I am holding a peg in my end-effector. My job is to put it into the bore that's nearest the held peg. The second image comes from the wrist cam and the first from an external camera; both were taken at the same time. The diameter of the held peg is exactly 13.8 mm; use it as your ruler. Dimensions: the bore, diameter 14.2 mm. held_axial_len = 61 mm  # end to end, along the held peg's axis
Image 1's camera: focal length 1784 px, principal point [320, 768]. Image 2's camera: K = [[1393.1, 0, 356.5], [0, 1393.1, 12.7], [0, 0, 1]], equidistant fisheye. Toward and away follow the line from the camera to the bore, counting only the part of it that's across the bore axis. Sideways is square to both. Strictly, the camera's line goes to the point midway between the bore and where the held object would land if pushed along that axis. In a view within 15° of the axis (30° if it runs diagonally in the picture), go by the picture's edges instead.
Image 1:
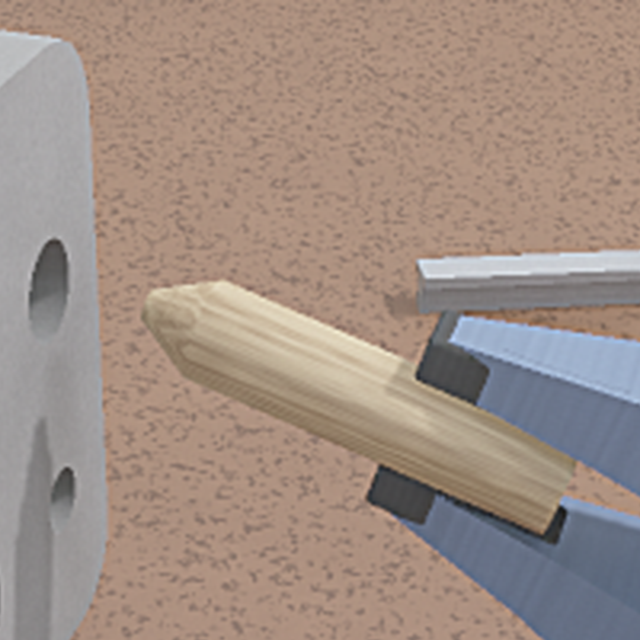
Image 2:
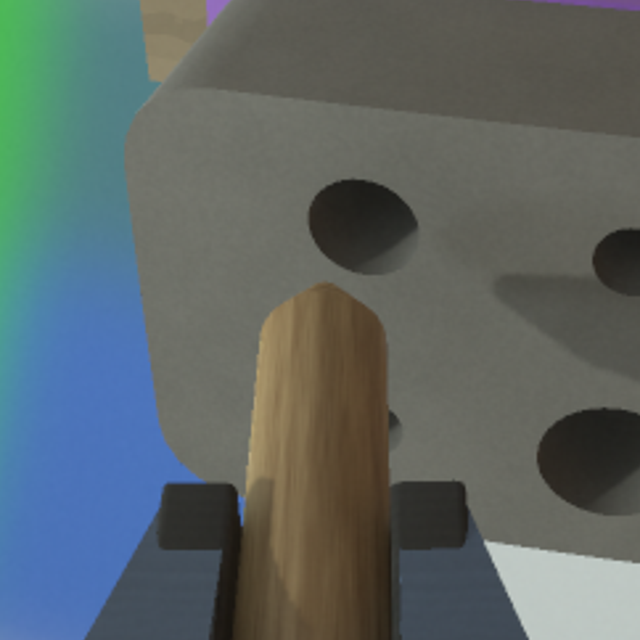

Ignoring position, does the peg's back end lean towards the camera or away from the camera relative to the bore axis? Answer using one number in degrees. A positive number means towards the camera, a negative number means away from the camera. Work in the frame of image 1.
-7

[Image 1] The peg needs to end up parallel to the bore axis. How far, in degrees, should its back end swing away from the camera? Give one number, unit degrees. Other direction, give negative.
-7

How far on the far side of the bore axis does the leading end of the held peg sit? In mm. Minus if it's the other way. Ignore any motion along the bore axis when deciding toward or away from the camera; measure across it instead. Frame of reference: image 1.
-1

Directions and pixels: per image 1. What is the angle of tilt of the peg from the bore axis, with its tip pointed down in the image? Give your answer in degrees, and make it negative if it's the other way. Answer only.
-13

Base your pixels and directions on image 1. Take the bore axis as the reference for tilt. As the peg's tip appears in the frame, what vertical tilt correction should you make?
Tip tilted down

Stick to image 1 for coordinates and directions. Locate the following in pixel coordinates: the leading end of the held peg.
[146, 304]

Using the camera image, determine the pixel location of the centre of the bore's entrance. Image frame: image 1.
[49, 292]

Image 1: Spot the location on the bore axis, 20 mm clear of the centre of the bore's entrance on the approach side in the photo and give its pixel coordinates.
[189, 316]

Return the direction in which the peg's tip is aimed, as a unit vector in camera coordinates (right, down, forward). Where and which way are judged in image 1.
[-0.92, -0.40, 0.00]

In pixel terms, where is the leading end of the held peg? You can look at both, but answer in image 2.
[325, 296]

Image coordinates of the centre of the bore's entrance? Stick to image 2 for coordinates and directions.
[363, 228]

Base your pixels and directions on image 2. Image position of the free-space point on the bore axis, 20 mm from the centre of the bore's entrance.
[315, 327]

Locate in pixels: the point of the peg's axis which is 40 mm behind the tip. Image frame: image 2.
[315, 557]

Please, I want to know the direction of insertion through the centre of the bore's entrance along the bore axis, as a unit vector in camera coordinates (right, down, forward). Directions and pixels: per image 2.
[0.27, -0.42, 0.87]

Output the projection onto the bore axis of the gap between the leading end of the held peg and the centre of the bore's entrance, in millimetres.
14 mm

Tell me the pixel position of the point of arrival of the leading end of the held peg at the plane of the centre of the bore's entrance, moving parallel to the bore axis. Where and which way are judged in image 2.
[357, 229]

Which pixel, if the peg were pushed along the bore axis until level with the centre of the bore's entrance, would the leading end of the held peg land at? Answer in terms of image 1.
[48, 287]

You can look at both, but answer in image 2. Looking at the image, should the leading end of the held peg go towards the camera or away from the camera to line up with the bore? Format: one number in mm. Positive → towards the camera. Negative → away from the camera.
0
